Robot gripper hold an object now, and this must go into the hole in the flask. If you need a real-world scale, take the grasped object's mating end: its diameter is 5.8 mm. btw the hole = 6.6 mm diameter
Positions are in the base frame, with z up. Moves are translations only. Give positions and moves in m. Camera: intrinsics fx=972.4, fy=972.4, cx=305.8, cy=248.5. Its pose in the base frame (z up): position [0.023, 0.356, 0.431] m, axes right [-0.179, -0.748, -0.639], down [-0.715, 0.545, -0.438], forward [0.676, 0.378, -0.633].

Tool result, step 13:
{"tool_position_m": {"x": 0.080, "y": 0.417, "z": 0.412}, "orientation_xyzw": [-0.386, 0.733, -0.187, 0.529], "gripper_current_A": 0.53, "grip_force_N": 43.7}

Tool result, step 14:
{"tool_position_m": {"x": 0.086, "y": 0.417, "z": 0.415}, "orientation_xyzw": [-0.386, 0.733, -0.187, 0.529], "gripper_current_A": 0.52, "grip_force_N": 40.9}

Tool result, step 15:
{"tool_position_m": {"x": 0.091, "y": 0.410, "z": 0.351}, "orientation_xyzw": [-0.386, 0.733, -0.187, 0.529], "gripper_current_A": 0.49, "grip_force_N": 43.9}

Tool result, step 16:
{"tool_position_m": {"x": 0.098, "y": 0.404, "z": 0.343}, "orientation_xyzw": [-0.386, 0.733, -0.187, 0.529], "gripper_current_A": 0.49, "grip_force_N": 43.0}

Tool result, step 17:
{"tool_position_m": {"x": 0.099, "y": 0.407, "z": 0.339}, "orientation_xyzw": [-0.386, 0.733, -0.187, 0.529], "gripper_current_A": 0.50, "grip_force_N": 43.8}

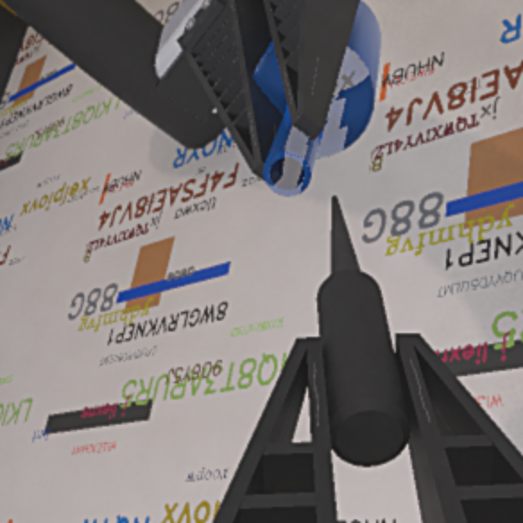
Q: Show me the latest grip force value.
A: 43.8 N

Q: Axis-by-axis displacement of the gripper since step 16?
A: {"x": 0.001, "y": 0.003, "z": -0.004}

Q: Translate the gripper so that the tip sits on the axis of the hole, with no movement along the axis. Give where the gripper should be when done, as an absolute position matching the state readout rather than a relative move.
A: {"x": 0.102, "y": 0.413, "z": 0.346}
